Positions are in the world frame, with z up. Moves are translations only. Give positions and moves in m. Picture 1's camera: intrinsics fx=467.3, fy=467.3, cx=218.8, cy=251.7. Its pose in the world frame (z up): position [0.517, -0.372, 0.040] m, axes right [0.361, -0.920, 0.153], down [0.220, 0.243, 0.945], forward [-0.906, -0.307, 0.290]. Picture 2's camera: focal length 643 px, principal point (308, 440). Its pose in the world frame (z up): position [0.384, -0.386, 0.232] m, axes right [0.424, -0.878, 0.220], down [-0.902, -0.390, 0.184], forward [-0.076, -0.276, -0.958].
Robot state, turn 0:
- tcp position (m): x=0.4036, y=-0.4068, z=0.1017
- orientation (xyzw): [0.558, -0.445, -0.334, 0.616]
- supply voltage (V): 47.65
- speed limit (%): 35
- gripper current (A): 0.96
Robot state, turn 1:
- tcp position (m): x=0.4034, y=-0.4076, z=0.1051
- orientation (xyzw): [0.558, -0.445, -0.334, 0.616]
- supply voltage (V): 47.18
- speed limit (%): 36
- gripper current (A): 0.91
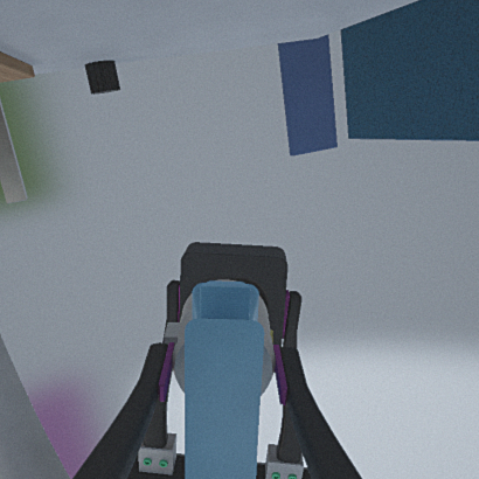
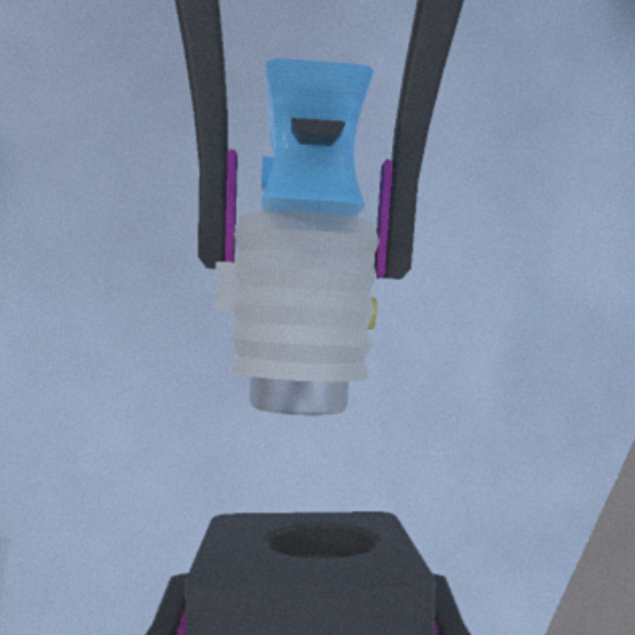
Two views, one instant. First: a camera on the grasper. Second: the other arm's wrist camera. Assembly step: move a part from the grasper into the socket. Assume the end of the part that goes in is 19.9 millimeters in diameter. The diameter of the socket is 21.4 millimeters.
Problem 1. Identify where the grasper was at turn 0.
x=0.4036, y=-0.4068, z=0.1017

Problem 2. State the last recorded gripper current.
0.91 A

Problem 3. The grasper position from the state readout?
x=0.4034, y=-0.4076, z=0.1051
